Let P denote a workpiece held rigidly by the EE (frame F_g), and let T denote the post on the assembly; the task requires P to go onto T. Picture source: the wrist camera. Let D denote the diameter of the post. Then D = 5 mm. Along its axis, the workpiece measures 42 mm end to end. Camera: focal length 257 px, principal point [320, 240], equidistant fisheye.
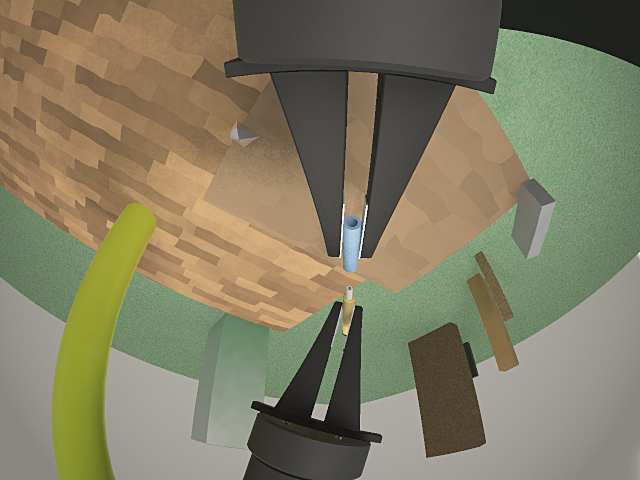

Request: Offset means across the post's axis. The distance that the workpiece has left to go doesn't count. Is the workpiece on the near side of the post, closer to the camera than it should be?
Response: No
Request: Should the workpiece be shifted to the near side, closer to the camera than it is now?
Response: Yes
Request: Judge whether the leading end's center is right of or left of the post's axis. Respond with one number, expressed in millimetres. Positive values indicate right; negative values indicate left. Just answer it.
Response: -0.3
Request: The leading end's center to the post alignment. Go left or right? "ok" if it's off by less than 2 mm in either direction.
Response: ok
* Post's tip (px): [349, 288]
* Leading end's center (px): [350, 266]
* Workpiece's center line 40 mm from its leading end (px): [352, 224]
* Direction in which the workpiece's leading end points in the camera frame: [0.07, 0.59, 0.81]
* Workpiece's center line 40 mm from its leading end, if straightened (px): [351, 223]
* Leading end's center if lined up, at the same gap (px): [350, 271]
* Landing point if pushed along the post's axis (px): [349, 283]
